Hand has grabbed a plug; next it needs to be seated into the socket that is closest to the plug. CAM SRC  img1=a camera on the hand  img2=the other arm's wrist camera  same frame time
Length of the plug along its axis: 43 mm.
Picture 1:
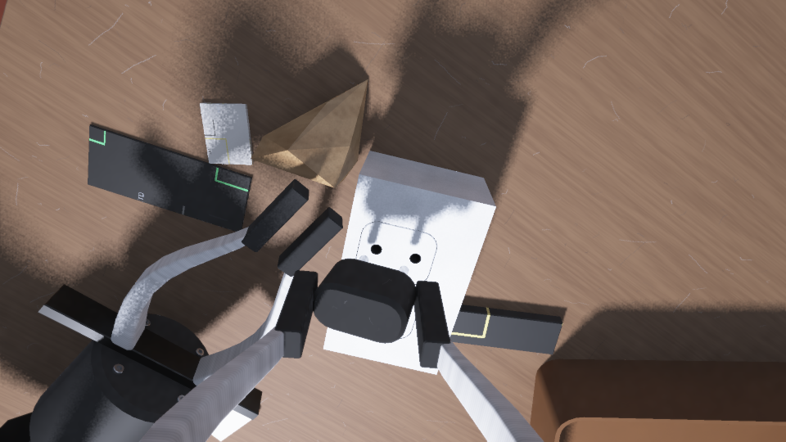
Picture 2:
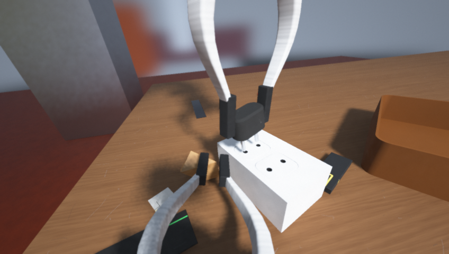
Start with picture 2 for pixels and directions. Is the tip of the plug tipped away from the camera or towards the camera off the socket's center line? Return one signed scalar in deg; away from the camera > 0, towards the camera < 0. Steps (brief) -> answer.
If it were straight, the plug would be seen about 54° from end-on
It's seen about 49° from end-on
Its rear end leans 54 - 49 = 5° towards the camera, so its tip points away from the camera
So: 5
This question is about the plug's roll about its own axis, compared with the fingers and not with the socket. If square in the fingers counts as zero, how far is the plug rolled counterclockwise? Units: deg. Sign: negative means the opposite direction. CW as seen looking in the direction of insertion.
-4
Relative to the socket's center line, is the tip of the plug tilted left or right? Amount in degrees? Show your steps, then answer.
Tip at (250, 145)
30 mm back along its center line: (247, 121)
If it were straight, that would be at (251, 120)
The difference has a component of 3.8 px left
At about 1.05 px/mm, that's 3.8 / 1.05 = 3.6 mm
Its rear end leans asin(3.6 / 30) = 7° that way, so its tip points right
So: 7° right
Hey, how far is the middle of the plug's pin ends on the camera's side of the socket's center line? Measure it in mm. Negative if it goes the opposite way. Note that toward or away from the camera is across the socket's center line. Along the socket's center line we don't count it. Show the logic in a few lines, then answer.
Picture 2: tip at (250, 145), socket at (252, 148)
Picture 1: tip at (384, 264), socket at (395, 254)
Let g be the gap along the axis, d the offset away from picture 2's camera, and s the offset to the right in picture 2
s ≈ -1.7 mm
In picture 2 it looks 3.2 mm out along the axis: 0.8 g + 0.6 d = 3.2
In picture 1 it looks 5.2 mm out along the axis: 0.48 g - 0.57 d + 0.67 s = 5.2
Solving: g = 7.6 mm, d = -4.8 mm
So: 4.8
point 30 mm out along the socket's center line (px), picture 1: (391, 288)
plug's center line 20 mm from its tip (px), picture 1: (372, 285)
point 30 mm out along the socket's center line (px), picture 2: (252, 124)
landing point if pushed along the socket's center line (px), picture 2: (250, 151)
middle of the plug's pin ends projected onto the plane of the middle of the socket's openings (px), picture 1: (385, 256)
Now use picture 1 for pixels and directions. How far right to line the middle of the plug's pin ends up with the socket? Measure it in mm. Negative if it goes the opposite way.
4.7
